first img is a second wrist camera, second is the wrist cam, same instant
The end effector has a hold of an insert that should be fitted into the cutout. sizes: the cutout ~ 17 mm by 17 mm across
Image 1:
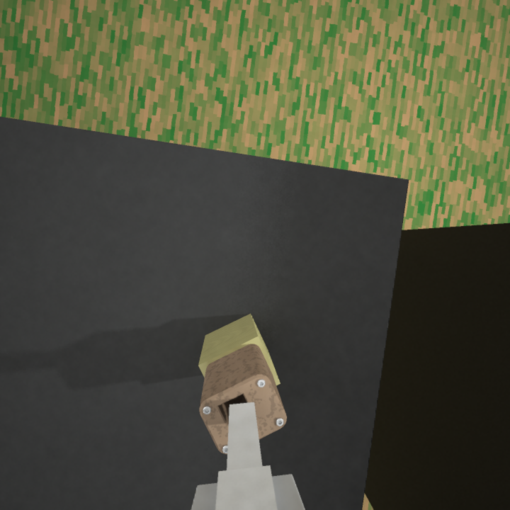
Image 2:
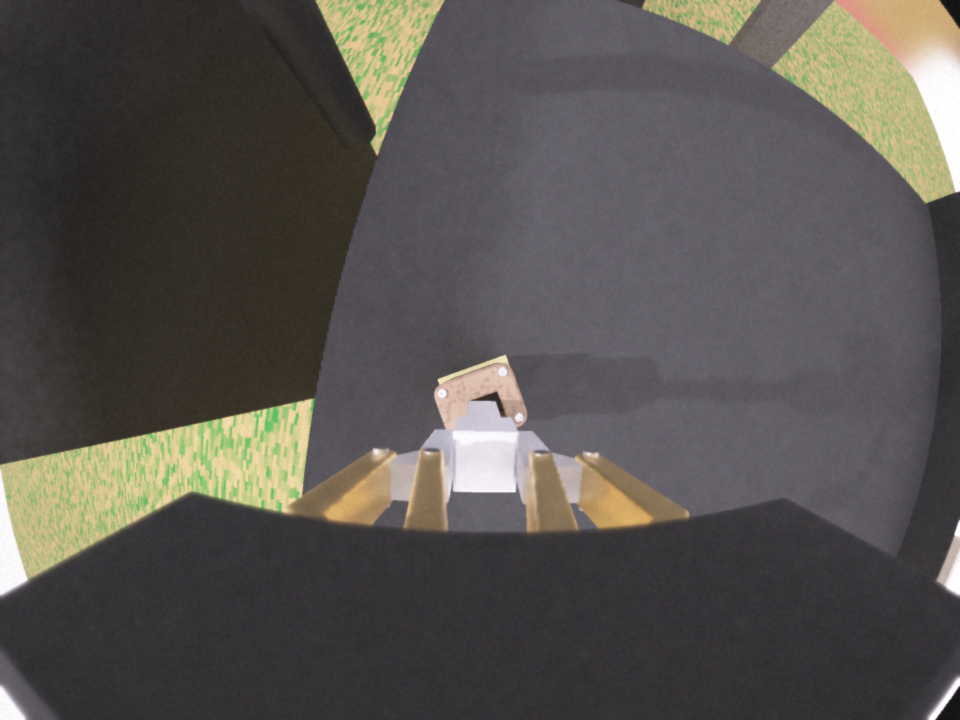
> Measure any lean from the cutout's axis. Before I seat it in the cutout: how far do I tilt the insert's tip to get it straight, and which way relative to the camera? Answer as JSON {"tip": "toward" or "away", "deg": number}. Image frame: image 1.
{"tip": "toward", "deg": 2}
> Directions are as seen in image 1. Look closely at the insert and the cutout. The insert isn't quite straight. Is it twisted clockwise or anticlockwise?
clockwise
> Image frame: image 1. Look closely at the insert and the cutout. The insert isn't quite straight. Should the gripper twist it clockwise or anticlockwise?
anticlockwise
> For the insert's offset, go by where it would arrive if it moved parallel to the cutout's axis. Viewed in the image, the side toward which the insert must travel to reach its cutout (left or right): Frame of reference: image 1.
Left
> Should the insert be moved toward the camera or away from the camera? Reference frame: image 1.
away from the camera
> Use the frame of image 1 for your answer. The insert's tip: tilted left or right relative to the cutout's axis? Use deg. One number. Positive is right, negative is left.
1
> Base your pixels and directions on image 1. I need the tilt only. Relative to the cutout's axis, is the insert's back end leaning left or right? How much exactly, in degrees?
Left, 1 deg
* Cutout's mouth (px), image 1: [236, 412]
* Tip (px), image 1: [242, 415]
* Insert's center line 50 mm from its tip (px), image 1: [245, 474]
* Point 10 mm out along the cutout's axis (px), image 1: [236, 421]
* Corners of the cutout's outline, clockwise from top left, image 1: [218, 406], [243, 394], [254, 418], [229, 430]
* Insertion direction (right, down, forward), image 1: [-0.09, -0.04, 1.00]
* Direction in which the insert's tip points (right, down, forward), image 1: [-0.06, 0.00, 1.00]
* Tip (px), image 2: [481, 414]
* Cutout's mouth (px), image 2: [488, 409]
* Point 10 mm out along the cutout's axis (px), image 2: [488, 412]
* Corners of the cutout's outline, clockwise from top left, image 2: [469, 401], [497, 391], [507, 418], [479, 428]
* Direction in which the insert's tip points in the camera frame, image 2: [0.02, -0.03, 1.00]
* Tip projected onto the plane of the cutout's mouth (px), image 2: [481, 412]
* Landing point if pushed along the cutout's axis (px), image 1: [242, 409]
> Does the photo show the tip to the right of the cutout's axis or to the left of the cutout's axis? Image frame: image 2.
Left
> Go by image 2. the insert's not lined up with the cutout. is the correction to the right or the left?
to the right
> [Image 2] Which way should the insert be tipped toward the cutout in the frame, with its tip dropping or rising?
dropping
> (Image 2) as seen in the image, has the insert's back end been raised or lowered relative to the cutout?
it's been lowered.
